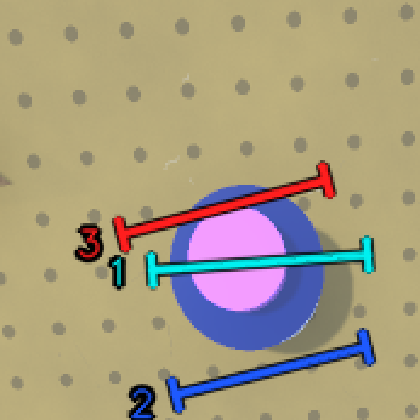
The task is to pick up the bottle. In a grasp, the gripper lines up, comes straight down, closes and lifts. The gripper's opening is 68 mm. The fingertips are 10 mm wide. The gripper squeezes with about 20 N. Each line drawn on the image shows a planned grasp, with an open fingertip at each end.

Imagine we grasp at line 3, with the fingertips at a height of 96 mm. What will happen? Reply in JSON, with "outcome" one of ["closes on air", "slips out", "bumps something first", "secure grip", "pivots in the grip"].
{"outcome": "slips out"}
